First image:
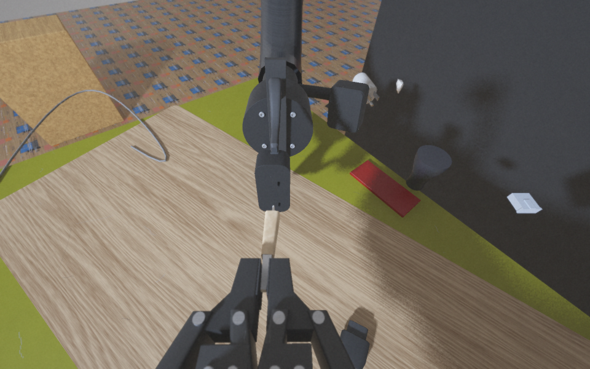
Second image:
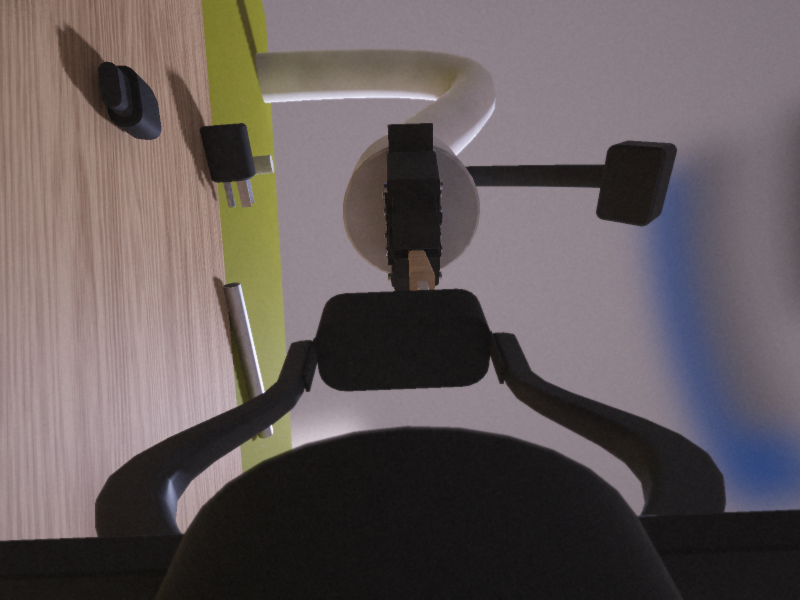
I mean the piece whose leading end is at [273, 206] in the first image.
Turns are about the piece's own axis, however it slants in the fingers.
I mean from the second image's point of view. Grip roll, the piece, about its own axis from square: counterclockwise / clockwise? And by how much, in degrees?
0°
